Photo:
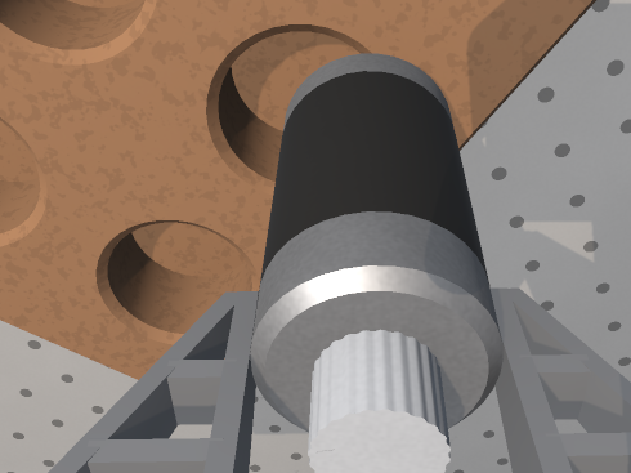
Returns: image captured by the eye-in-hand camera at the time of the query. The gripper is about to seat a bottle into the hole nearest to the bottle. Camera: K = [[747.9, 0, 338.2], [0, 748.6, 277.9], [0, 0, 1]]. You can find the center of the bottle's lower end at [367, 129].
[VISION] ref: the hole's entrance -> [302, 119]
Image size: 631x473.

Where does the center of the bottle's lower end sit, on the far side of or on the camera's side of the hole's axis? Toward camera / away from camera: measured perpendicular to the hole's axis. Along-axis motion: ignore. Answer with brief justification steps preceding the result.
Leading end at [367, 129], hole at [302, 119]
Gap along the axis ≈ 2.6 mm
Pushed straight in, it lands at [367, 122]
Its miss has a component of 3.0 px away from the camera
Scale that way ≈ 4.79 px/mm
Offset = 3.0 / 4.79 = 0.6 mm
So: Far side
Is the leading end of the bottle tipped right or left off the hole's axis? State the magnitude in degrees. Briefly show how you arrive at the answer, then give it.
Leading end at [367, 129]
50 mm back along its center line: [373, 303]
If it were straight, that would be at [379, 303]
The difference has a component of 5.4 px left
At about 7.35 px/mm, that's 5.4 / 7.35 = 0.7 mm
Its back end leans asin(0.7 / 50) = 1° that way, so its leading end points right
So: 1 degree right
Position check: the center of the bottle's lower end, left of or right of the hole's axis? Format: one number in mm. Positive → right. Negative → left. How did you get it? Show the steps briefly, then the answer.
Leading end at [367, 129], hole at [302, 119]
Gap along the axis ≈ 2.6 mm
Pushed straight in, it lands at [367, 122]
Its miss has a component of 64.3 px right
Scale that way ≈ 5.25 px/mm
Offset = 64.3 / 5.25 = 12.2 mm
So: 12.2
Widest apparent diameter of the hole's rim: 171 px
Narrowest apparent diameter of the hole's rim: 155 px
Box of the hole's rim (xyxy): [217, 35, 388, 192]
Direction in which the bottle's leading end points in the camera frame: [0.01, -0.63, 0.78]
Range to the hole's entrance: 14.5 cm
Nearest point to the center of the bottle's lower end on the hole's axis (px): [302, 125]
